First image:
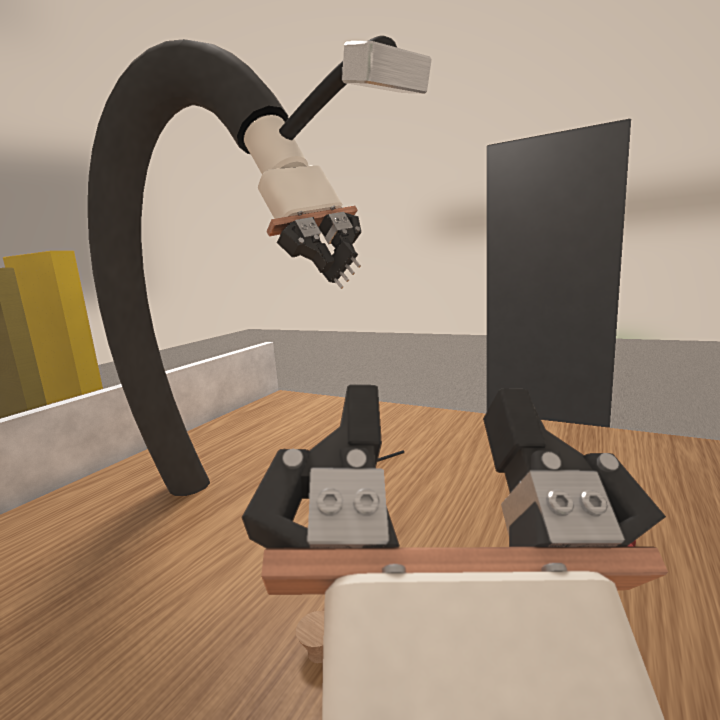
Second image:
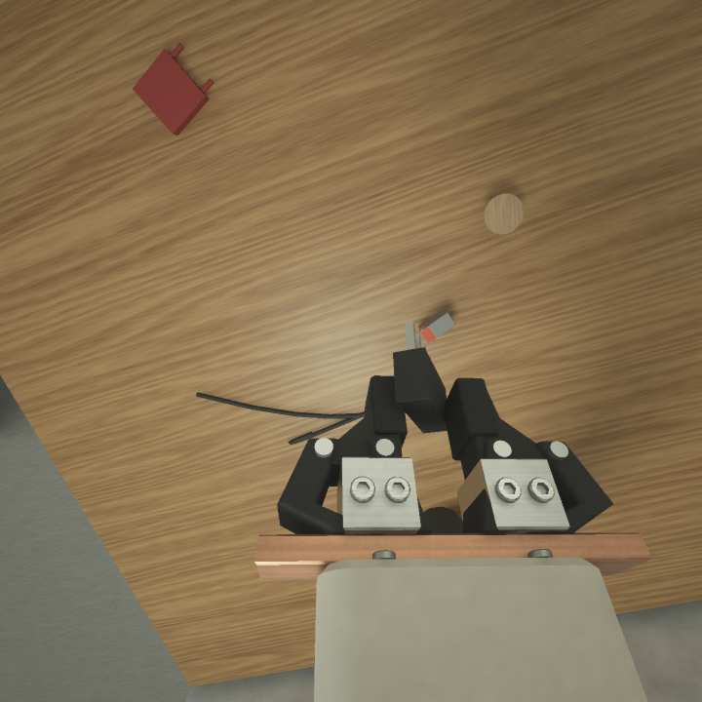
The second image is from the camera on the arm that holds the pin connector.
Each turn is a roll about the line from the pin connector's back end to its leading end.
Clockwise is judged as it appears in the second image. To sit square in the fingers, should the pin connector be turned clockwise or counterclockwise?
clockwise
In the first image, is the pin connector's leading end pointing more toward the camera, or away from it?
toward
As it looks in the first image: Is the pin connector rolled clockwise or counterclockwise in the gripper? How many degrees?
26° clockwise
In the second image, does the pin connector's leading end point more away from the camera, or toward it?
away
